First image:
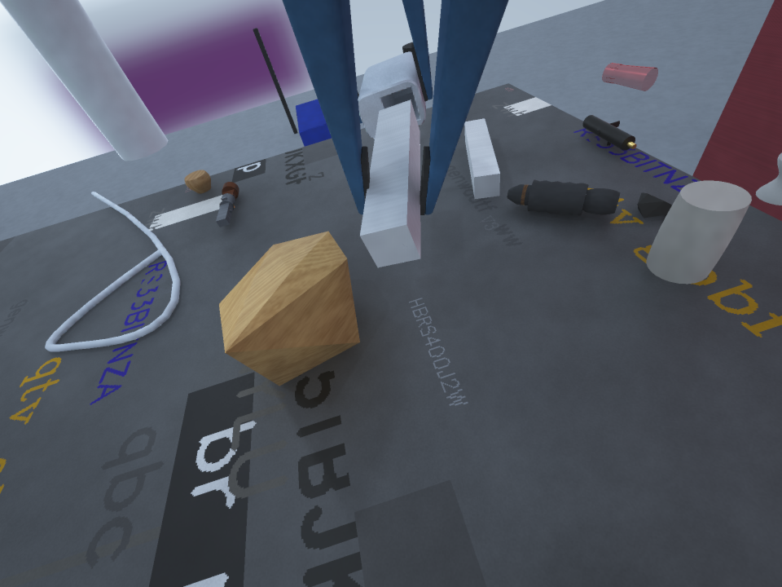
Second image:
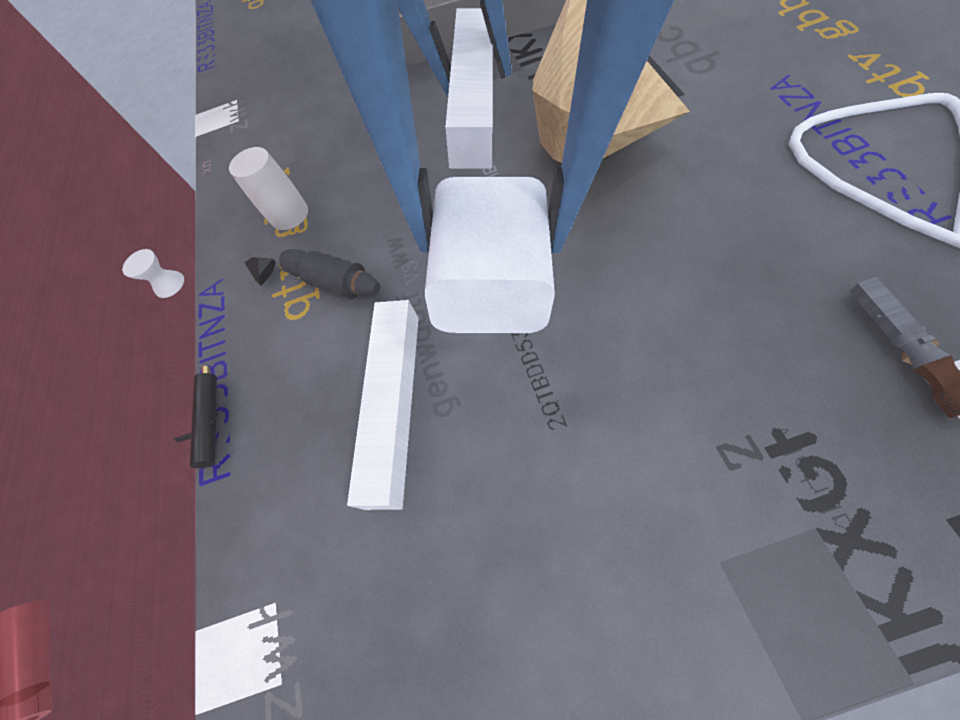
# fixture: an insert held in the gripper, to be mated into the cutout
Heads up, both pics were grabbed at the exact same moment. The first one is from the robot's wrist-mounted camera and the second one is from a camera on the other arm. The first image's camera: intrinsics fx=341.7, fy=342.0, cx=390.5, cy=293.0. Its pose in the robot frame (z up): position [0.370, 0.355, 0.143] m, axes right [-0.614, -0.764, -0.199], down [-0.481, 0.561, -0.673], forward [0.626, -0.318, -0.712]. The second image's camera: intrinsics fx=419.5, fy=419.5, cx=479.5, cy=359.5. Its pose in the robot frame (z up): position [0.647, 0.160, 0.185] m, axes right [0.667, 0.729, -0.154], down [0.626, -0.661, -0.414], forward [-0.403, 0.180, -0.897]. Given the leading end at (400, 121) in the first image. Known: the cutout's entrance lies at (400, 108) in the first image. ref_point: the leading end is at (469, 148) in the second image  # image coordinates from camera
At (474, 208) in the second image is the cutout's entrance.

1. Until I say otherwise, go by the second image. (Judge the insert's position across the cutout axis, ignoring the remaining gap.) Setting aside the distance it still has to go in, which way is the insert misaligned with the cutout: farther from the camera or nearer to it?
Nearer

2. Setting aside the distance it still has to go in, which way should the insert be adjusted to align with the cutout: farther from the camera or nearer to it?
Farther

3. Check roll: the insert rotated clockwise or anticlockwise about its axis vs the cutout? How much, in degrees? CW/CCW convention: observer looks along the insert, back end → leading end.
0°

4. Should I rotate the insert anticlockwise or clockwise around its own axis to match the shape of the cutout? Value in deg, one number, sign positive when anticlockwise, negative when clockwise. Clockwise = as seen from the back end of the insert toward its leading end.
0

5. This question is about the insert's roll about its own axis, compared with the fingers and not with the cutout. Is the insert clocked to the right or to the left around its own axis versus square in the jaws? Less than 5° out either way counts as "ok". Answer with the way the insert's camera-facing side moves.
Right

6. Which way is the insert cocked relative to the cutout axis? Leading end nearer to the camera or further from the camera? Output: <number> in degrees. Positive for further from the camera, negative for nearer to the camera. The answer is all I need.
0

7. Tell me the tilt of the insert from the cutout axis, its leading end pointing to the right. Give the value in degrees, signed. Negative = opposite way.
0

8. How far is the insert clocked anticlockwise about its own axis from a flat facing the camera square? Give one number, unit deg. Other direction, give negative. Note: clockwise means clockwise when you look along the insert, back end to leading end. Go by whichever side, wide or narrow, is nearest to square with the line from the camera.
-5
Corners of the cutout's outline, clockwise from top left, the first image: (380, 98), (411, 87), (420, 119), (391, 128)
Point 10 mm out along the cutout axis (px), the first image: (400, 116)
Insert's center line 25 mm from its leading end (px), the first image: (398, 145)
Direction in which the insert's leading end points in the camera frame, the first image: [0.05, -0.79, 0.61]
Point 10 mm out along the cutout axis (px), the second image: (474, 189)
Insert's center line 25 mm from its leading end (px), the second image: (471, 111)
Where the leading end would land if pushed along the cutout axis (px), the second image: (467, 196)
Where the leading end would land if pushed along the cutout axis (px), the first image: (401, 99)
